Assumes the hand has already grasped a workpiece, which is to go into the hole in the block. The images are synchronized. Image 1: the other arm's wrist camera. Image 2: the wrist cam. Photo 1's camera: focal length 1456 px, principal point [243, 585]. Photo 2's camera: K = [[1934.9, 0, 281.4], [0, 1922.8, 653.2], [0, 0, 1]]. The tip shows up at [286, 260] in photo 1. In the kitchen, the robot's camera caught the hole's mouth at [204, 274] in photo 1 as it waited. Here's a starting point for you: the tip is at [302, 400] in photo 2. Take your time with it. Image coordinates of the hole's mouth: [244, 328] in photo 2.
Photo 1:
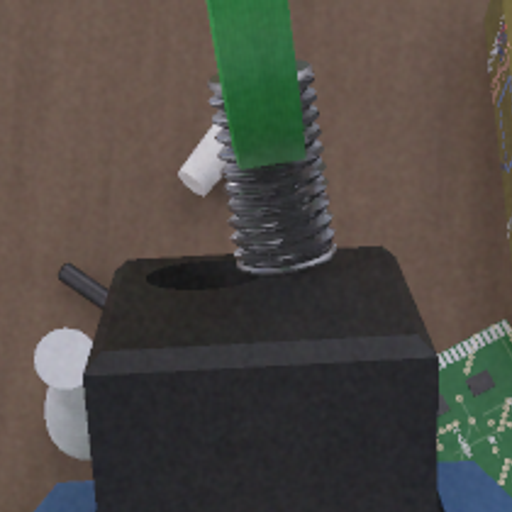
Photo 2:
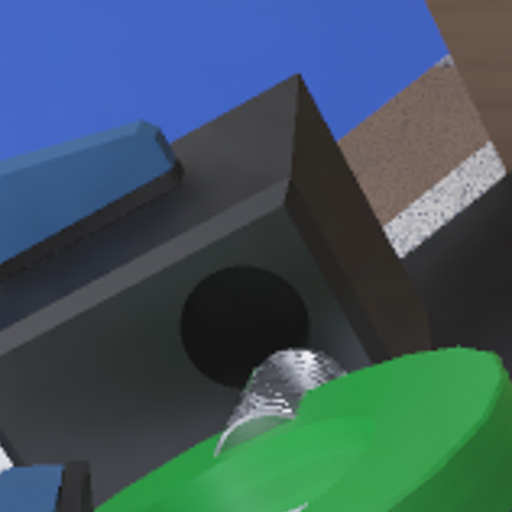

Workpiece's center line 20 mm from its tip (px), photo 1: [255, 42]
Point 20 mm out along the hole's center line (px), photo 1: [189, 52]
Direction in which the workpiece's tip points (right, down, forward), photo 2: [0.14, -0.43, 0.89]
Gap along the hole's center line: 0.7 mm
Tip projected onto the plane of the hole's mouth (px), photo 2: [302, 397]
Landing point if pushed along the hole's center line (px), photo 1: [286, 267]
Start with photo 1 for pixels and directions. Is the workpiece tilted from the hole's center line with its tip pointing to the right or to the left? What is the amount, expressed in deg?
Right, 6°
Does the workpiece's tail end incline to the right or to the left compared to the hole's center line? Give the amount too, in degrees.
Left, 6°
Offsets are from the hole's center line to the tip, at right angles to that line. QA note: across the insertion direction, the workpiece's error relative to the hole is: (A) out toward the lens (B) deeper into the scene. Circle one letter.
B
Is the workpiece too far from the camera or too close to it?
Too far from the camera, by 1.3 mm.
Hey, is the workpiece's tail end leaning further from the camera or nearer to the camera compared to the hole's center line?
Nearer
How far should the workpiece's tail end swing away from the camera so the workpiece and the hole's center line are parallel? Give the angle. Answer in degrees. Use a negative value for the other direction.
4
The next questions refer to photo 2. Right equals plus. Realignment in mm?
-5.5 mm
